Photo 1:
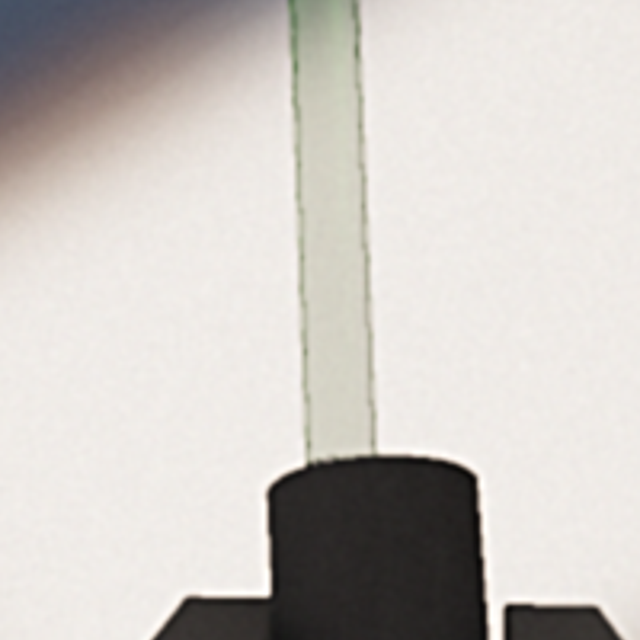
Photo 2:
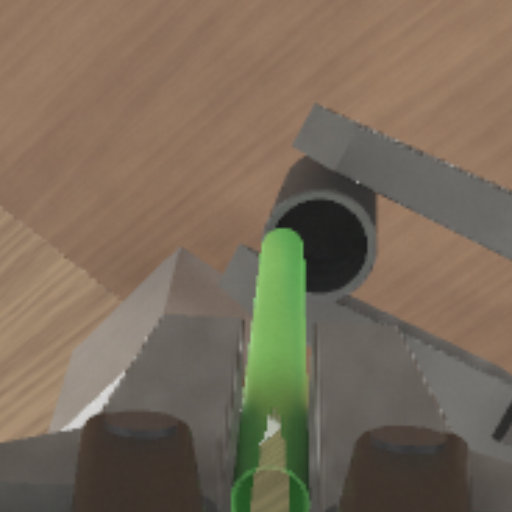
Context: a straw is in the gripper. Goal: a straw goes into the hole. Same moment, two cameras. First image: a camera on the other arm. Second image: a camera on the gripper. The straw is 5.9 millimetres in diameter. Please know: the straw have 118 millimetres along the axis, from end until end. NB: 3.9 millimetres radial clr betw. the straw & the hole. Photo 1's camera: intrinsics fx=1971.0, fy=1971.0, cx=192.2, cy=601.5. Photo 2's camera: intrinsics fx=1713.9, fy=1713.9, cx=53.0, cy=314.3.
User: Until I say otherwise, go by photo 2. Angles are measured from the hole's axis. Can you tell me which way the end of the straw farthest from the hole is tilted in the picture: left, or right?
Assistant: Right
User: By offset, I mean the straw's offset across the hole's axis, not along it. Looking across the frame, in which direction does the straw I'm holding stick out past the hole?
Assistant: To the left.
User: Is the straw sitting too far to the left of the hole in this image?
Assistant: Yes
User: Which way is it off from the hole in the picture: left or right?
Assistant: Left
